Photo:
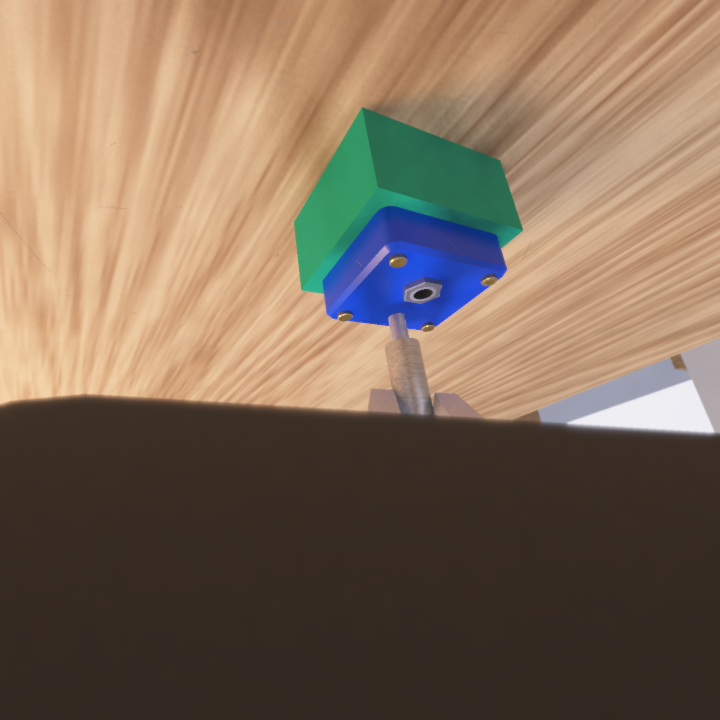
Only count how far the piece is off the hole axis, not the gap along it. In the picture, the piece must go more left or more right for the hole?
More right

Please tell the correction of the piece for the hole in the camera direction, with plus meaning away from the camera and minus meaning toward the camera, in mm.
-8 mm
